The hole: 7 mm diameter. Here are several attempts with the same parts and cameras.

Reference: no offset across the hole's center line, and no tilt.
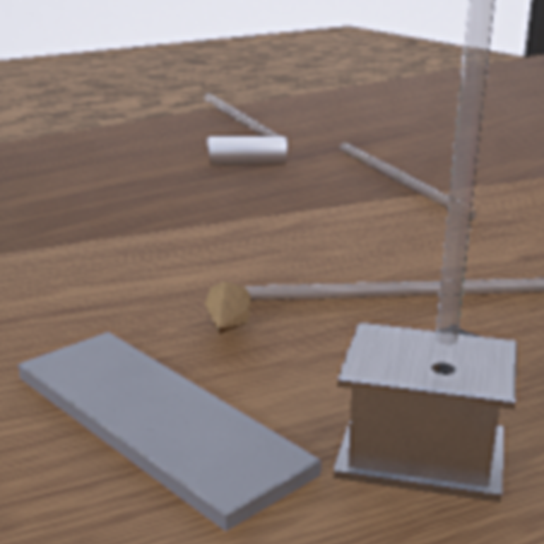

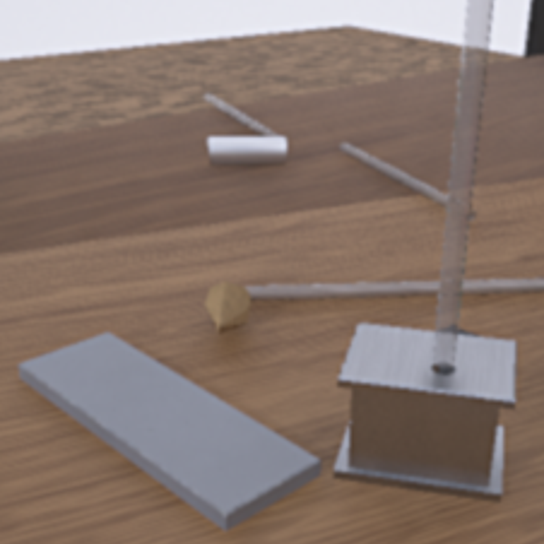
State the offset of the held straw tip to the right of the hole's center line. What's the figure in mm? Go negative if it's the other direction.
-0.2
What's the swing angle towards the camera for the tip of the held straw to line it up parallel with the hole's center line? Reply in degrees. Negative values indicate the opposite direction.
0
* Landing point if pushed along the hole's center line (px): (442, 368)
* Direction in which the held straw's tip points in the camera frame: [-0.03, 0.90, 0.44]
